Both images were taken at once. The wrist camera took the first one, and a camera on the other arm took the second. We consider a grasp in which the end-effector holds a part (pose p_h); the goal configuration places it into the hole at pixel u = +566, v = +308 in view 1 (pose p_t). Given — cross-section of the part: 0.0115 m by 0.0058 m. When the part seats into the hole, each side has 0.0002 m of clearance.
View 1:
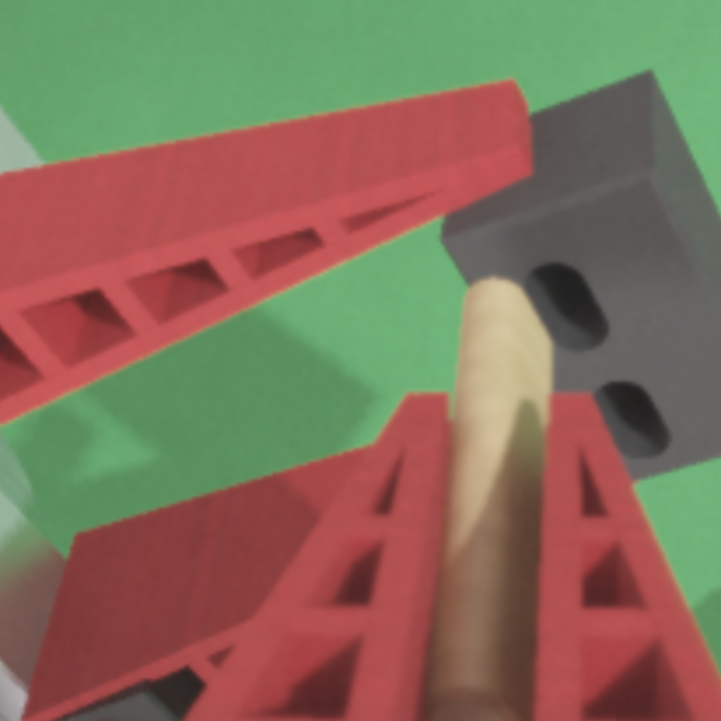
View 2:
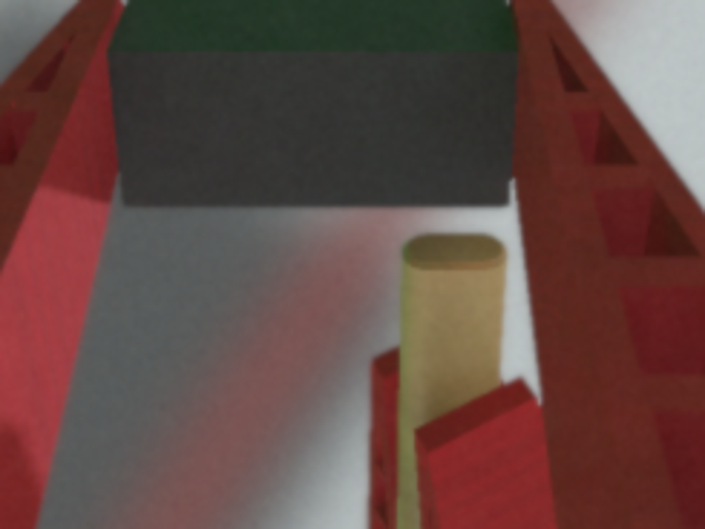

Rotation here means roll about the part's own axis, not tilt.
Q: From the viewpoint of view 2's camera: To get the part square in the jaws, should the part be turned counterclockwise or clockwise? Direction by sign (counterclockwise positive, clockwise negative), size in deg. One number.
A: 23
